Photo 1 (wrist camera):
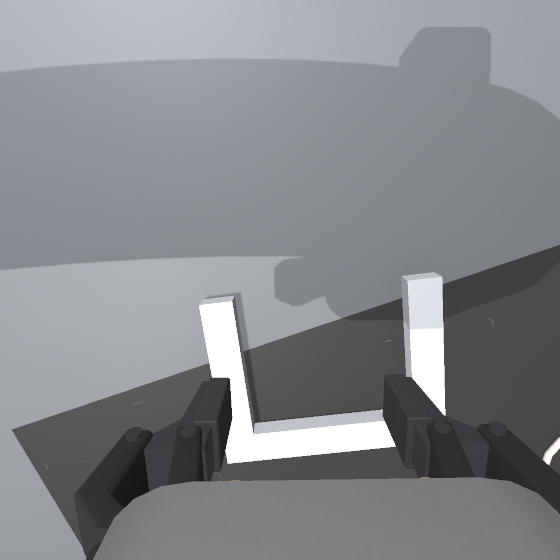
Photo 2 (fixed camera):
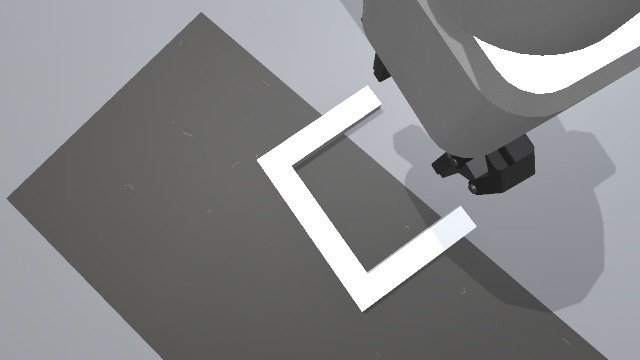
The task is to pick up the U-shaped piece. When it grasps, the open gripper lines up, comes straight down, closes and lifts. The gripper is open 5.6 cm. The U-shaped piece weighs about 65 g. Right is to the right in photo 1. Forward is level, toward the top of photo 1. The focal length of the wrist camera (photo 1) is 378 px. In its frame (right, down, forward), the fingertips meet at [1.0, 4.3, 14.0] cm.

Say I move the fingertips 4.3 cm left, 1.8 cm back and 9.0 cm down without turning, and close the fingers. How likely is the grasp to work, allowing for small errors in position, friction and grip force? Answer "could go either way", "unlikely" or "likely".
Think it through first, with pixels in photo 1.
Open fingertips: [181, 345] and [272, 343]
Their height above the table: 0.4 cm
Way in: clear.
The fingers overlap it by 0.8 cm from their tips.
Width at the pads: 2.0 cm
Once gripped, the pads press on it head-on.
Weight: about 65 g
Center of mass: [328, 392], 7.1 cm horizontally from the middle of where it's gripped
The pads can hold that.
Answer: likely
